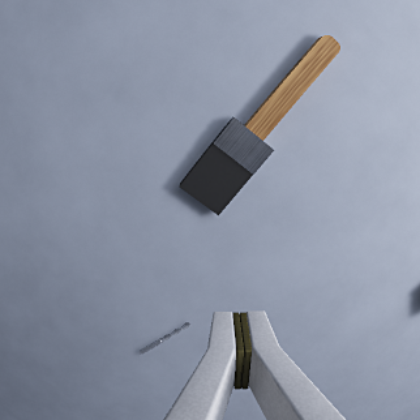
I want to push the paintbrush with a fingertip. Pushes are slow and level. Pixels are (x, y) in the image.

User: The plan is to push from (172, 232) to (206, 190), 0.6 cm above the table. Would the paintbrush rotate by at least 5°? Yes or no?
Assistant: No
